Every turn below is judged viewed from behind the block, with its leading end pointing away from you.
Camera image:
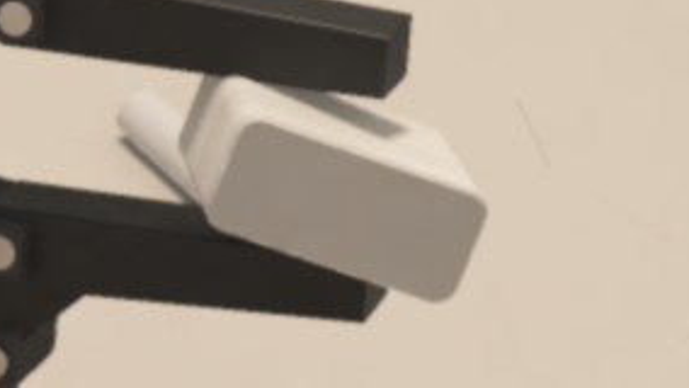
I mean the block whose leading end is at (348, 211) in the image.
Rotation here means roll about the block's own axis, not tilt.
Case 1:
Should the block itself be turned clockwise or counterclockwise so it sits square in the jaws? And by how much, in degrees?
Clockwise, 18°
